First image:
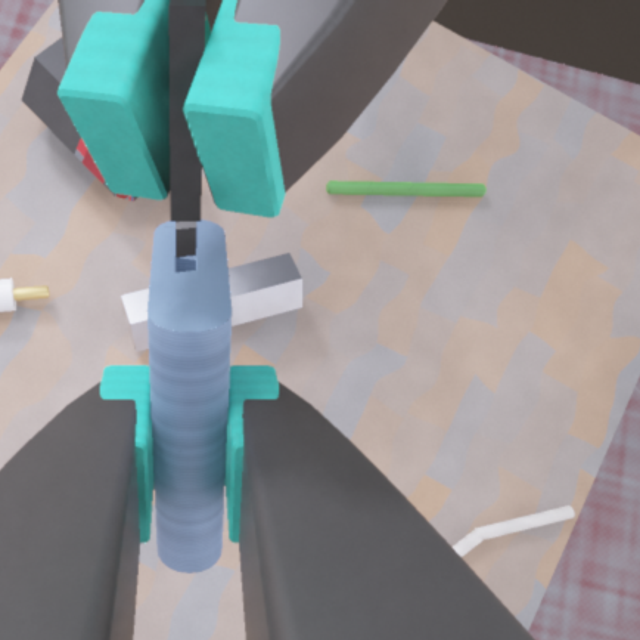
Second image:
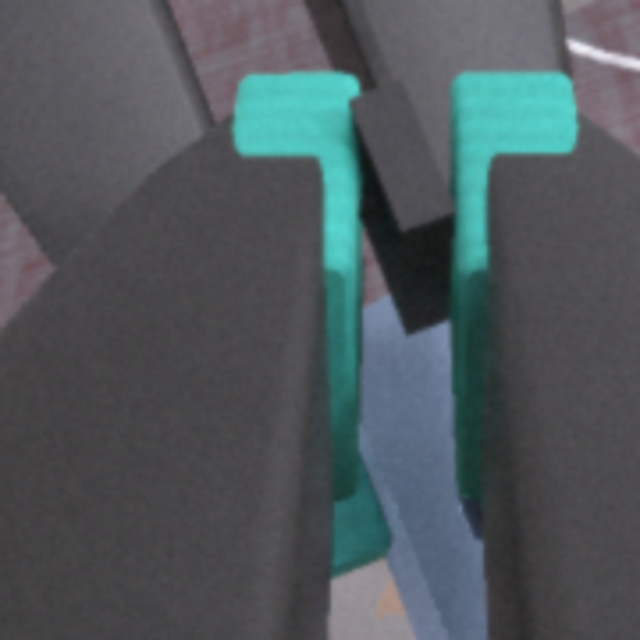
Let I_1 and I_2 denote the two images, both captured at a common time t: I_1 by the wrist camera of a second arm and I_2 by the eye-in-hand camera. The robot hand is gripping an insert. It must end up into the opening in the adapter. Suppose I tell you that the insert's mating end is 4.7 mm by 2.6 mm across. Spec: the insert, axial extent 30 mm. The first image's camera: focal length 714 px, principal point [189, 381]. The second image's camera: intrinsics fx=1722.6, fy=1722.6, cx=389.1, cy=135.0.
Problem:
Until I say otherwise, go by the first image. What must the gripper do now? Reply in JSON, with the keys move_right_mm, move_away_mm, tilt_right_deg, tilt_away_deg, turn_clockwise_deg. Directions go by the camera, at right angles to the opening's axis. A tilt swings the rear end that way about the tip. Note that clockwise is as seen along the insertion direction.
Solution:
{"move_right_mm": 0.0, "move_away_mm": 16.3, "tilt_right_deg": -1, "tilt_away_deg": 0, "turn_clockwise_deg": -1}
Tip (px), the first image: [186, 250]
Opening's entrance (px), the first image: [186, 264]
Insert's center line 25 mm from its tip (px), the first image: [188, 45]
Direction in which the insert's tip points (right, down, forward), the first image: [-0.01, 0.80, 0.60]
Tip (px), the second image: [407, 295]
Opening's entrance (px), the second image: [483, 509]
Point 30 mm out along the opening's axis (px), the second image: [501, 424]
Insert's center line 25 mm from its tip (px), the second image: [402, 181]
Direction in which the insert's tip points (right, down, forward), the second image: [0.02, 0.39, 0.92]
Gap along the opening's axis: 10 mm
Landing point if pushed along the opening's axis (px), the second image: [407, 332]
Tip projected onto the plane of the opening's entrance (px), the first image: [186, 317]
